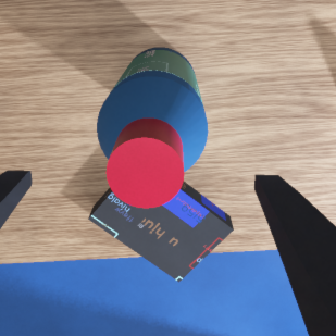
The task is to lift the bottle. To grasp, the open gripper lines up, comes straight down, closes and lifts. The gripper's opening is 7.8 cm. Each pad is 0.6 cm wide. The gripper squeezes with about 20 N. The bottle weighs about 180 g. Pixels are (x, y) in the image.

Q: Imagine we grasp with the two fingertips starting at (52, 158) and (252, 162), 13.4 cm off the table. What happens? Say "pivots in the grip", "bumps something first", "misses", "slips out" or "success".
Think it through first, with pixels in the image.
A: Way in: clear.
The fingers overlap it by 1.2 cm from their tips.
Width at the pads: 2.7 cm
Once gripped, the pads press on it head-on.
Weight: about 180 g
Center of mass: (156, 106), 0.1 cm horizontally from the middle of where it's gripped
The pads can hold that.
Answer: success
